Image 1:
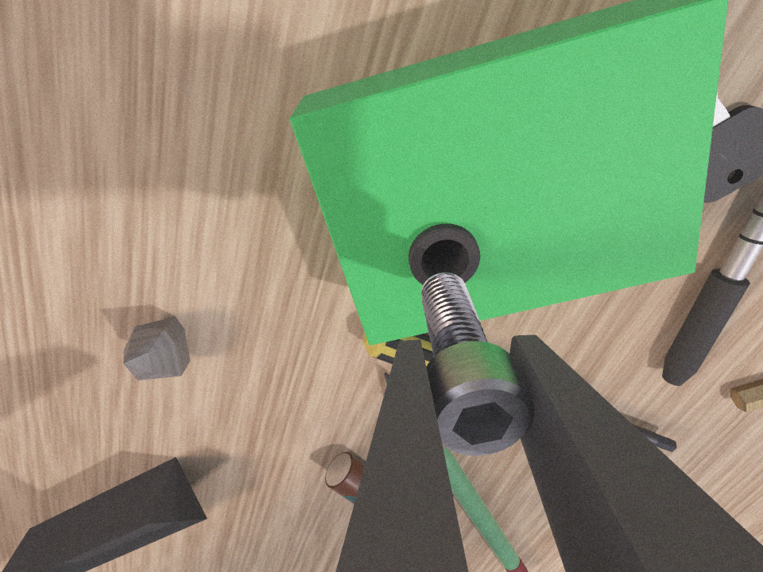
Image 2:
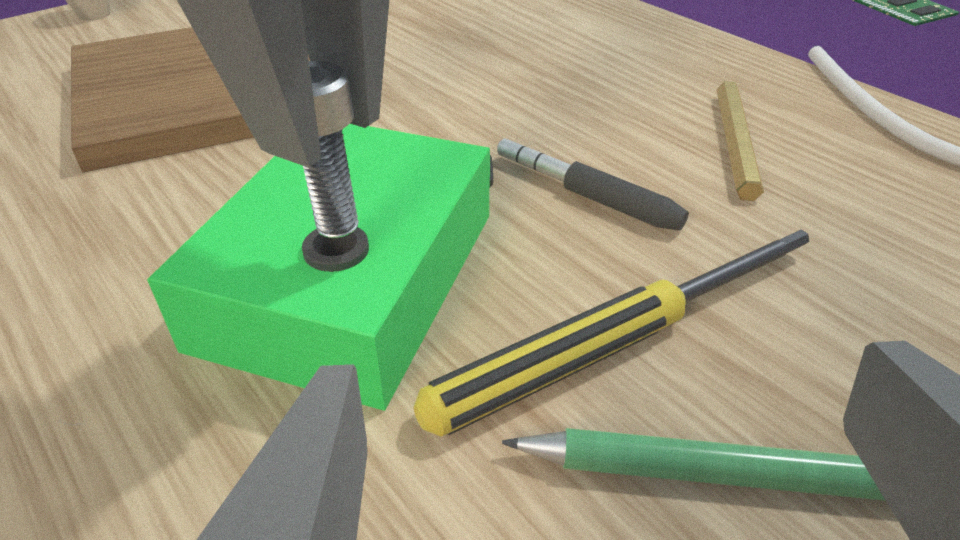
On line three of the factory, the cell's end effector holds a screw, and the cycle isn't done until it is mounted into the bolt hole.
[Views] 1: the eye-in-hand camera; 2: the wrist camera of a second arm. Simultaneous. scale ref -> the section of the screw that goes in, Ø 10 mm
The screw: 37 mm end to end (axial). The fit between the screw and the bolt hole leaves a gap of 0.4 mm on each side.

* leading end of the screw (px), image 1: (443, 291)
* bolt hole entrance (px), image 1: (445, 261)
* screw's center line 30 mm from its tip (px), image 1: (472, 388)
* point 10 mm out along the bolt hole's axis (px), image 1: (452, 284)
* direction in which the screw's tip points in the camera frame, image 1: [-0.03, -0.50, 0.87]
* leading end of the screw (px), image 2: (337, 225)
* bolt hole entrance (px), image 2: (334, 242)
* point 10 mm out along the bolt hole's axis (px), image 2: (329, 208)
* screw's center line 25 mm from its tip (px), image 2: (319, 130)
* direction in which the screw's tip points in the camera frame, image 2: [0.02, 0.76, 0.65]
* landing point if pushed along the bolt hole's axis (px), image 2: (341, 249)
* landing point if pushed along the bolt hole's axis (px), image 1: (438, 274)

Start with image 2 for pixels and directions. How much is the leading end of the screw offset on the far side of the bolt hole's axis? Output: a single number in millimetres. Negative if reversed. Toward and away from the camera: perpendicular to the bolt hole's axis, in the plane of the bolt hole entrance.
-3

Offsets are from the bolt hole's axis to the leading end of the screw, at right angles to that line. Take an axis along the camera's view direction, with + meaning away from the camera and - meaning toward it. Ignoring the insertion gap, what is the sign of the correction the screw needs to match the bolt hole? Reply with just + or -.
+

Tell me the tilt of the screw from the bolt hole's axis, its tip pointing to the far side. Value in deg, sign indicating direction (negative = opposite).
-1.2

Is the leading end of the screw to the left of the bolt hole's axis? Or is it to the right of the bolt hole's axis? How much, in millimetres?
right, 1 mm

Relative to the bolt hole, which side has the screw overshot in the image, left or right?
Right

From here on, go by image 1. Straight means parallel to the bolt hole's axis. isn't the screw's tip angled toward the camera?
no

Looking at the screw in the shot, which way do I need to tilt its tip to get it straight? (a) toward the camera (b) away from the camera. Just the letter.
a

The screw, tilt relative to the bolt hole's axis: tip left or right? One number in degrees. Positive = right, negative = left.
-0.5

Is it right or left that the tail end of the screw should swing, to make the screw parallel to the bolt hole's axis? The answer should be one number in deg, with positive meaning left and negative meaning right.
0.5
